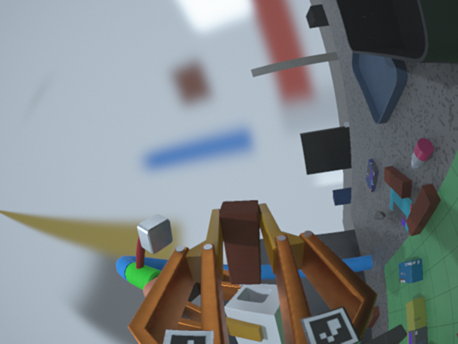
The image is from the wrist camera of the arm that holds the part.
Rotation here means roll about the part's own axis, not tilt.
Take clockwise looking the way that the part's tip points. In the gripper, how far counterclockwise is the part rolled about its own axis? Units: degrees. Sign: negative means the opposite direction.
-10
